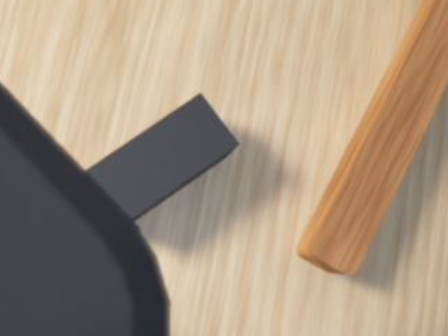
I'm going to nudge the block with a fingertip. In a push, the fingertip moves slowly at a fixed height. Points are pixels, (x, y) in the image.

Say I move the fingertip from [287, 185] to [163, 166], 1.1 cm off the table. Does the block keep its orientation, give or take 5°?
No
